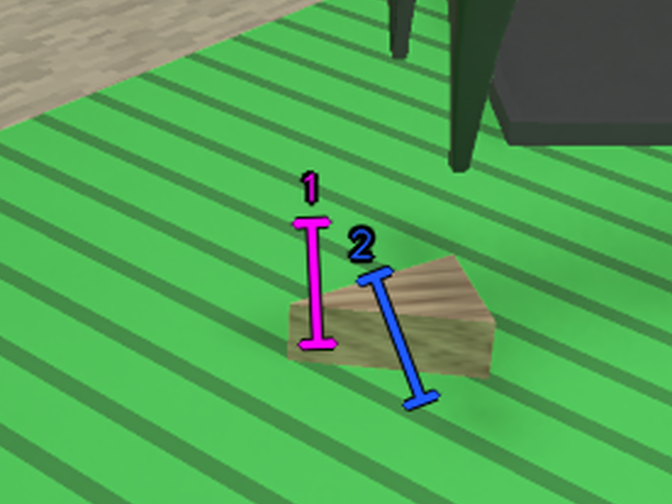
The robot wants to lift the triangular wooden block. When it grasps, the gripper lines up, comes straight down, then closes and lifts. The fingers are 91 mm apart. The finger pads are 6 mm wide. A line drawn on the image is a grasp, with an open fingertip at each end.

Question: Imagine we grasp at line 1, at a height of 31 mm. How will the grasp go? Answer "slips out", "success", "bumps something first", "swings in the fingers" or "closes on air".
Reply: closes on air
